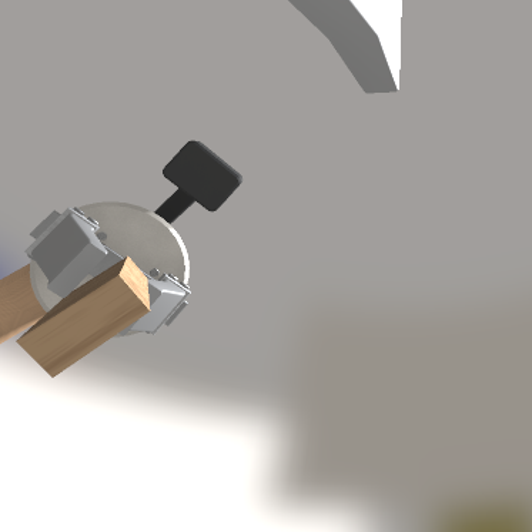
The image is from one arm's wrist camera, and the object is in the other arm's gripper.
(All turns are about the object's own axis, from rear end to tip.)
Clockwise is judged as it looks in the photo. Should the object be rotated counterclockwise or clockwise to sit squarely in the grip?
counterclockwise
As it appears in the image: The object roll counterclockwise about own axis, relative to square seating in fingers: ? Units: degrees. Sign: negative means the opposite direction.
-15
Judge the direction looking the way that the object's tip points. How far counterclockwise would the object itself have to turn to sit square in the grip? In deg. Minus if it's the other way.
-15
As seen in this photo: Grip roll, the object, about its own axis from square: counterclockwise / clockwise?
clockwise
